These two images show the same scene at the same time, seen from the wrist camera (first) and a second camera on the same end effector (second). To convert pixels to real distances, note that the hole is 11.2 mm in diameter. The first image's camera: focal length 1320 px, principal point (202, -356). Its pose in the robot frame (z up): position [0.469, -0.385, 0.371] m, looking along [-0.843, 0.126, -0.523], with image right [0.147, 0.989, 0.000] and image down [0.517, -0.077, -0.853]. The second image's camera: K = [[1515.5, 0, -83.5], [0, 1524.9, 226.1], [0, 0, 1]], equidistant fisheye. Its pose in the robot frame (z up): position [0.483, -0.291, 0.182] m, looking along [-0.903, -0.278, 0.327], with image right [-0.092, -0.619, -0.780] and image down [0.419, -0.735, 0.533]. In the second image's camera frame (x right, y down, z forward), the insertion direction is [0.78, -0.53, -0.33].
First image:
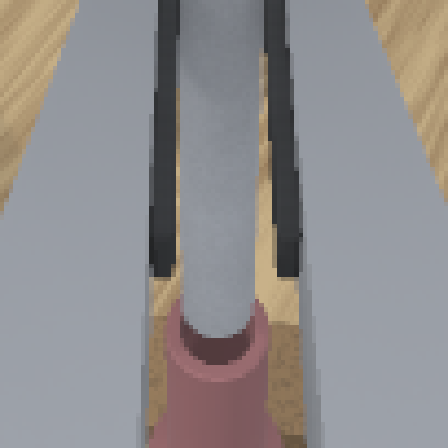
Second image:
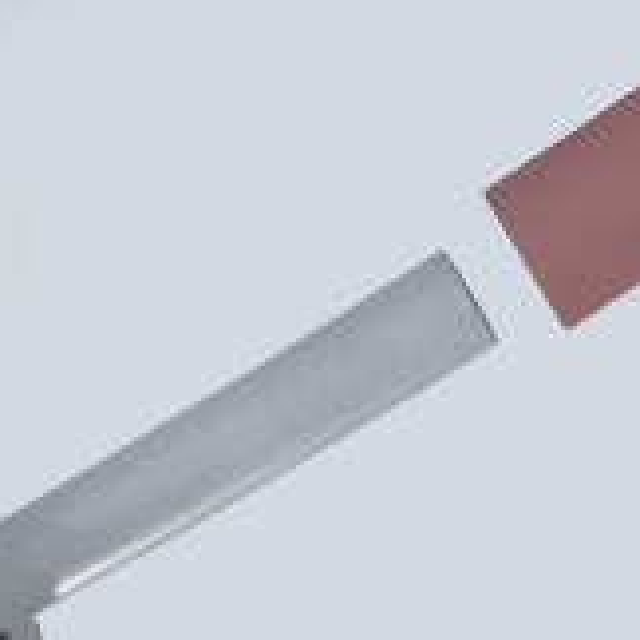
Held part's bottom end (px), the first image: (217, 303)
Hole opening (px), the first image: (217, 327)
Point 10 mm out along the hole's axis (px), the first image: (217, 287)
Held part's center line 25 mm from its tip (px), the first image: (218, 193)
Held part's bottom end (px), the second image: (470, 295)
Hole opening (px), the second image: (524, 261)
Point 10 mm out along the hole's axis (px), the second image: (436, 317)
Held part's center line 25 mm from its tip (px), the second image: (252, 430)
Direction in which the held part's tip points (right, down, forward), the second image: [0.78, -0.53, -0.33]
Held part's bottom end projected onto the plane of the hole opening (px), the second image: (524, 261)
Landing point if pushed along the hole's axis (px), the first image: (217, 327)
